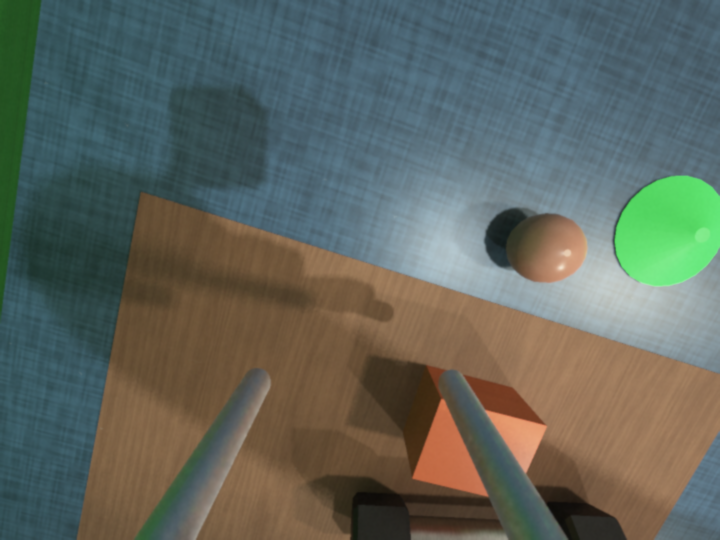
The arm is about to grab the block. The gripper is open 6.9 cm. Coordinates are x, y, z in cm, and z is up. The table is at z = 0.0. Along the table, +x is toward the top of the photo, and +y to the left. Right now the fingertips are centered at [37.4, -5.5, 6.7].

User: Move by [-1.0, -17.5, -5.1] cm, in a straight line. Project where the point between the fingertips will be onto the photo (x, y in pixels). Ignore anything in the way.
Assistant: [655, 349]

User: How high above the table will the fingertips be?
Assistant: 1.6 cm

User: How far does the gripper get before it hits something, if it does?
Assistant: All the way

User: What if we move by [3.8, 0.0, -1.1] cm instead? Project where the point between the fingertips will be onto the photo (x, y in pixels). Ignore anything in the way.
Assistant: [354, 285]

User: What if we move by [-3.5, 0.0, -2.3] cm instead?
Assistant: [355, 419]
